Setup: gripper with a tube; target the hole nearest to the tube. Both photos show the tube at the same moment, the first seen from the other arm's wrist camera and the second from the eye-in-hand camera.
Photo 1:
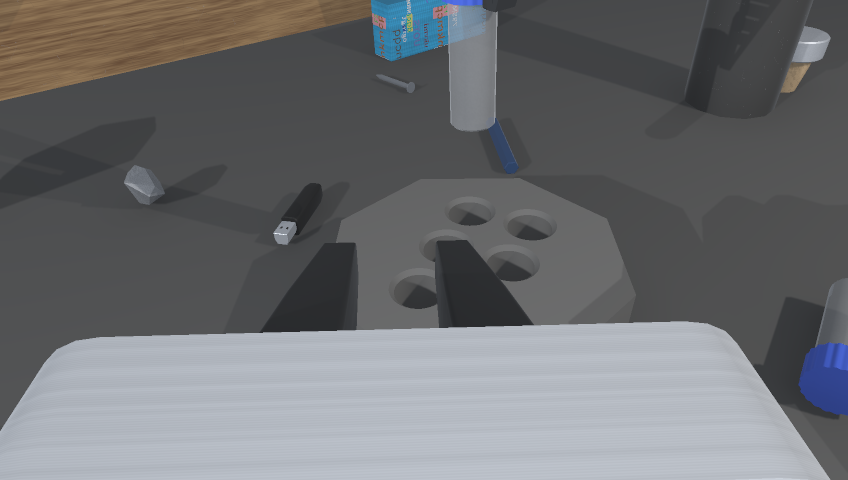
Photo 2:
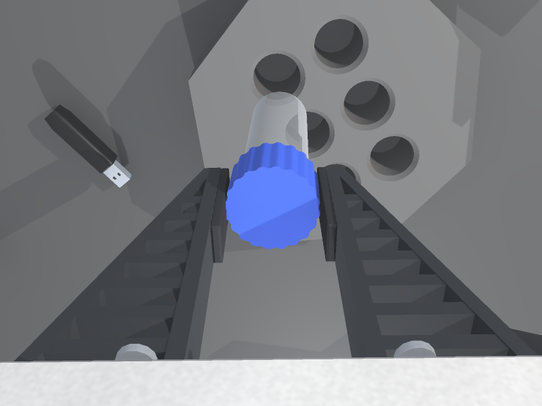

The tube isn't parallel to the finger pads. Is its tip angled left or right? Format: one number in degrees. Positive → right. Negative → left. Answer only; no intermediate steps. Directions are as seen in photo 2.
3
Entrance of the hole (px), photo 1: (469, 210)
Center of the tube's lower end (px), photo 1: (472, 123)
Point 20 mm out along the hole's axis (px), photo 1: (470, 174)
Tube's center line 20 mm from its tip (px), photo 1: (472, 77)
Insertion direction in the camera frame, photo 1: [0.04, 0.79, 0.61]
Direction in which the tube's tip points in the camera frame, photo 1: [0.06, 0.81, 0.58]
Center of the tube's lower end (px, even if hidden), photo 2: (279, 116)
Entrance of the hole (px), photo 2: (276, 78)
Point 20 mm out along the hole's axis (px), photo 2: (277, 93)
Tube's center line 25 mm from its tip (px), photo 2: (277, 145)
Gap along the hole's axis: 45.3 mm
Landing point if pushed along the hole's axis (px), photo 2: (278, 78)
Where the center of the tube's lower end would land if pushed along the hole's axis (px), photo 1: (470, 211)
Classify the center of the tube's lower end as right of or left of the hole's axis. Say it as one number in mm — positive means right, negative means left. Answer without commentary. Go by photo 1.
0.3
